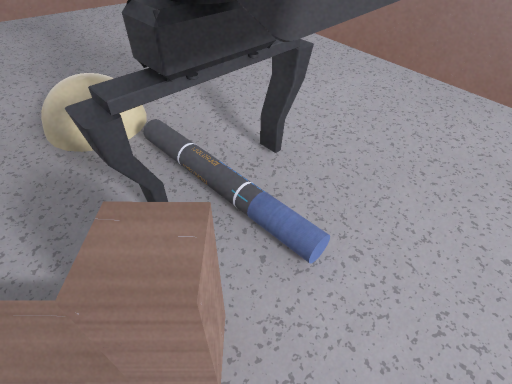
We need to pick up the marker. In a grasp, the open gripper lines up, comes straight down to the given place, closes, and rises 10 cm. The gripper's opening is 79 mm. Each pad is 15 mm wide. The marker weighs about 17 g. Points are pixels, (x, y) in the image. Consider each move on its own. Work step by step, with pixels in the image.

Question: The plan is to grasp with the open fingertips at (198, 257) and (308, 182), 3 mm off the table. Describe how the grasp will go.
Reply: Way in: clear.
The fingers overlap it by 14 mm from their tips.
Width at the pads: 16 mm
Once gripped, the pads press on it head-on.
Weight: about 17 g
Center of mass: (221, 178), 31 mm horizontally from the middle of where it's gripped
The pads can hold that.
Answer: It's held firmly, and lifts cleanly.

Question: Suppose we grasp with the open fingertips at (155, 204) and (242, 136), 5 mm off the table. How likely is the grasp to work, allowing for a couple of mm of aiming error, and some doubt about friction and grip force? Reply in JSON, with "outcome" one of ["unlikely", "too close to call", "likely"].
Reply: Way in: clear.
The fingers overlap it by 11 mm from their tips.
Width at the pads: 18 mm
Once gripped, the pads press on it head-on.
Weight: about 17 g
Center of mass: (221, 178), 18 mm horizontally from the middle of where it's gripped
The pads can hold that.
Answer: {"outcome": "likely"}
